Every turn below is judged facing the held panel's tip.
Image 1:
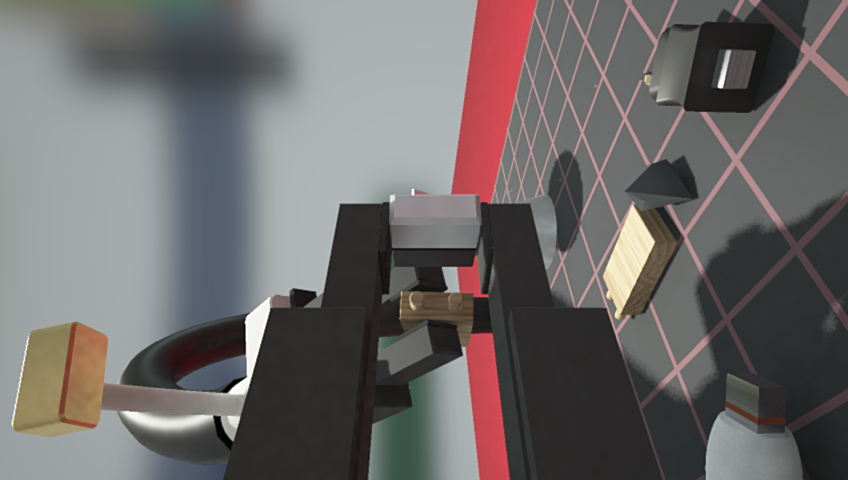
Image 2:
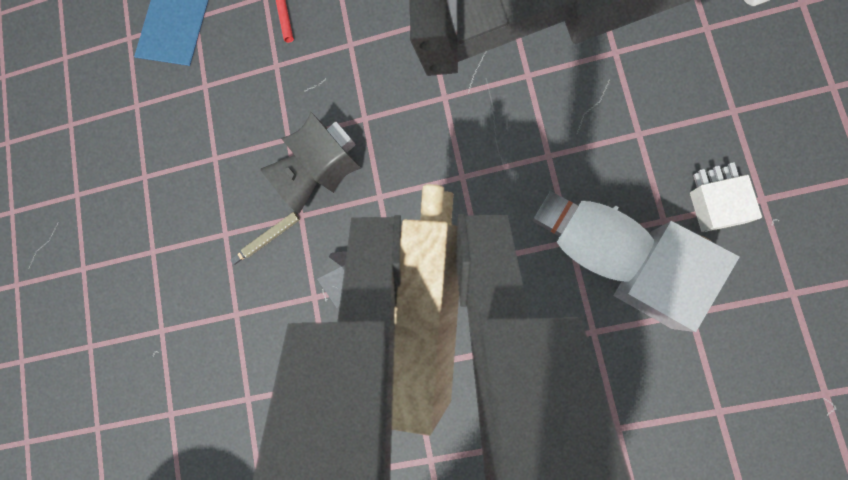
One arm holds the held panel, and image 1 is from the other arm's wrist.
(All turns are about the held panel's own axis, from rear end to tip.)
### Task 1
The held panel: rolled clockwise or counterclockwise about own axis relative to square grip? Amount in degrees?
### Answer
clockwise, 14 degrees
